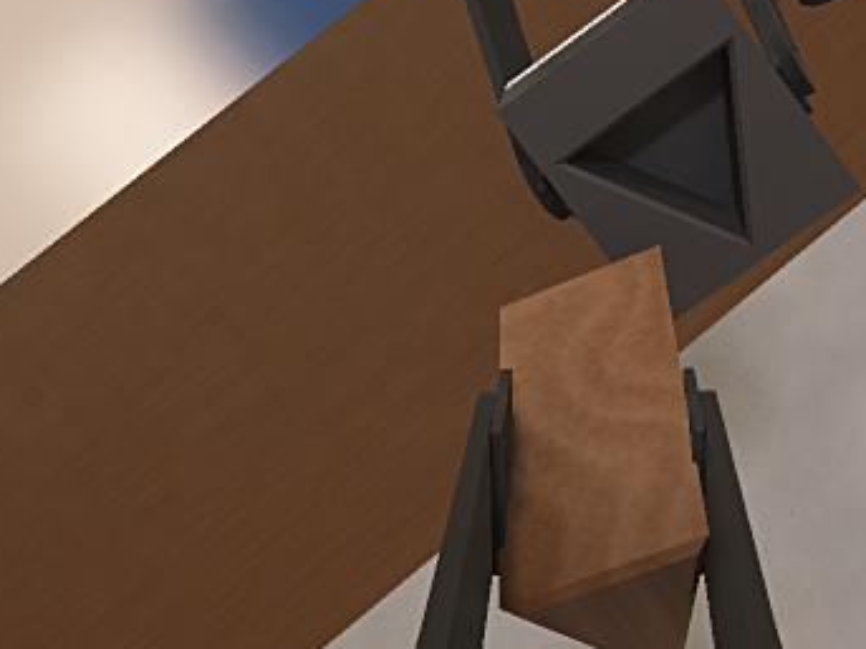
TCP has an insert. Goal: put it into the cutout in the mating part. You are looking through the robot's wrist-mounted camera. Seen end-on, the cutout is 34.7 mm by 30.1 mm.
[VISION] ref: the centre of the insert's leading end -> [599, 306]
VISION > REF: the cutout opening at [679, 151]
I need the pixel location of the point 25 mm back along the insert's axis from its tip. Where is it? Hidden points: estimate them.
[610, 419]

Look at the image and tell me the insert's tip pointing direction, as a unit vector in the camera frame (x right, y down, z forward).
[-0.06, -0.50, 0.86]

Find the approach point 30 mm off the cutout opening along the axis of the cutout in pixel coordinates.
[692, 198]

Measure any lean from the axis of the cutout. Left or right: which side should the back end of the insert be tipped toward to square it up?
Left

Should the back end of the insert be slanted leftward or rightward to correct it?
It should be slanted leftward.

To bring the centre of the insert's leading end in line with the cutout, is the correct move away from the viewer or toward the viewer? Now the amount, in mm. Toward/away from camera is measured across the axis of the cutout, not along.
Toward, 22 mm

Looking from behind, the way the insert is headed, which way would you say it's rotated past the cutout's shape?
Clockwise.

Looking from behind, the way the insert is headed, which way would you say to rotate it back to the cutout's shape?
Counterclockwise.

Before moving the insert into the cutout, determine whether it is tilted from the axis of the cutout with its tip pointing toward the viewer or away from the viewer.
Toward
